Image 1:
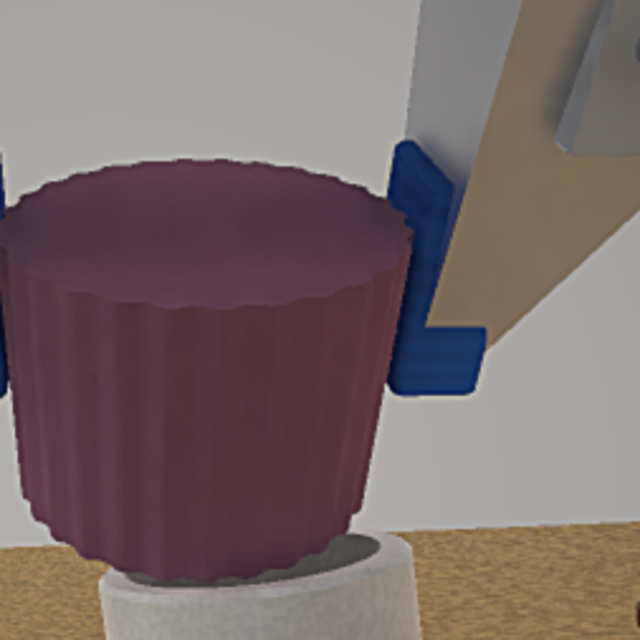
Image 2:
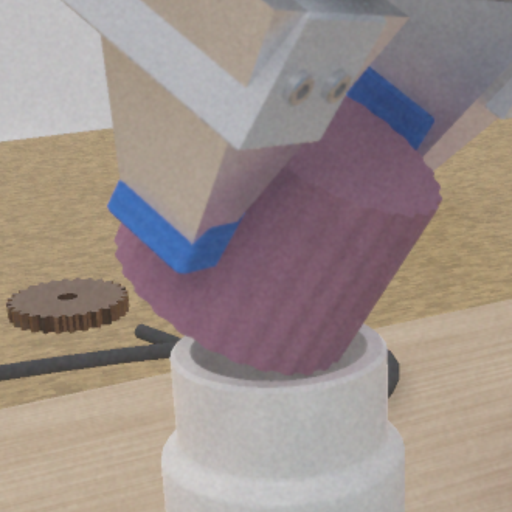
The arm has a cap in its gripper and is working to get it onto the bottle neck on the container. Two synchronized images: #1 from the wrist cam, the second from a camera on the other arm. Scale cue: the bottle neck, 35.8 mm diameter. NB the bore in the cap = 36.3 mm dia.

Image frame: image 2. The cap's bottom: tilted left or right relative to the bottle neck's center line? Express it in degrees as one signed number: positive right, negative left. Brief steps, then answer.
Bottom at [233, 288]
20 mm back along its center line: [291, 187]
If it were straight, that would be at [226, 164]
The difference has a component of 63.7 px right
At about 6.58 px/mm, that's 63.7 / 6.58 = 9.7 mm
Its rear end leans asin(9.7 / 20) = 29° that way, so its bottom points left
So: -29

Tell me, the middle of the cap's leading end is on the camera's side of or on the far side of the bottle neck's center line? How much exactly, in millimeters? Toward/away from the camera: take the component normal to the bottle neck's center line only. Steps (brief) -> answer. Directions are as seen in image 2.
Image 2: bottom at [233, 288], bottle neck at [278, 346]
Image 1: bottom at [190, 468], bottle neck at [249, 556]
Let g be the gap along the axis, d the offset away from image 2's camera, and s the offset to the right in image 2
s ≈ -6.8 mm
In image 2 it looks 9.5 mm out along the axis: 0.93 g + 0.37 d + 0.01 s = 9.5
In image 1 it looks -5.7 mm across the axis (right is positive): 0.75 d + 0.66 s = -5.7
Solving: g = 10.9 mm, d = -1.6 mm
So: 1.6 mm to the camera's side

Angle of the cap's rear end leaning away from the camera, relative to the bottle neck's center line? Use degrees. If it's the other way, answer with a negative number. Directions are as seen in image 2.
-13

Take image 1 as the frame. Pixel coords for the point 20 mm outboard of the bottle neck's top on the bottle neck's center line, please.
[227, 385]

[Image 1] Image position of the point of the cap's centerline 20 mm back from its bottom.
[196, 314]

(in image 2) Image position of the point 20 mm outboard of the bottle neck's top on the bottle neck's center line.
[273, 228]

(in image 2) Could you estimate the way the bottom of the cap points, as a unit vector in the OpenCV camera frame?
[-0.47, 0.72, 0.51]

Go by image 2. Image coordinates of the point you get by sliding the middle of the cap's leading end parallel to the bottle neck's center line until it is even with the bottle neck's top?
[237, 351]

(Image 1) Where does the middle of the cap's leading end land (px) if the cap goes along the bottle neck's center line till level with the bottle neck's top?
[202, 555]

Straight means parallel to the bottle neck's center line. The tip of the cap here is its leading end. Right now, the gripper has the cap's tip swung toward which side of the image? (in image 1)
Left

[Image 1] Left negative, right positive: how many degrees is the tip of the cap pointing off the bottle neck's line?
-9°
